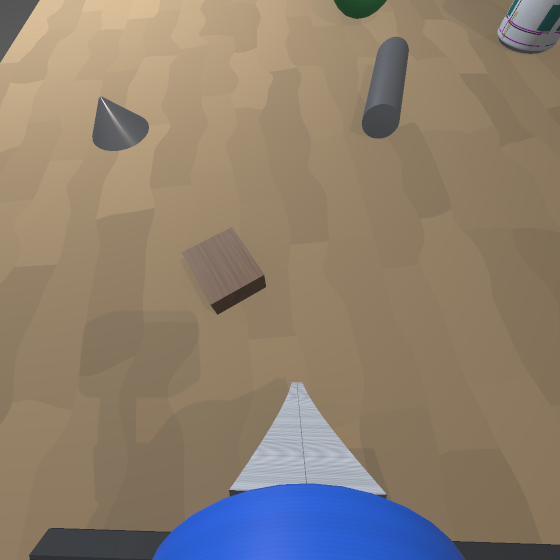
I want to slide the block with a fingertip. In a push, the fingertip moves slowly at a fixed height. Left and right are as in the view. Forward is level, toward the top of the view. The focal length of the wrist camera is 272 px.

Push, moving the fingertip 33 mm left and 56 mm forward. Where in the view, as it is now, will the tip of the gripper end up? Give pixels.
[233, 286]

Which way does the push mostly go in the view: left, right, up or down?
up

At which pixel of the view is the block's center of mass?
[224, 270]

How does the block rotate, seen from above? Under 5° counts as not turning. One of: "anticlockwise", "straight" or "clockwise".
straight

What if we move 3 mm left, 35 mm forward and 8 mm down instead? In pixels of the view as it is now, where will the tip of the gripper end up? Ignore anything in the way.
[288, 326]

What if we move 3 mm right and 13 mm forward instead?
[303, 367]

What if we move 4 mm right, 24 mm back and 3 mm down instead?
[308, 459]

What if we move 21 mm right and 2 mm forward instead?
[342, 391]

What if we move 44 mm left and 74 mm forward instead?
[216, 257]
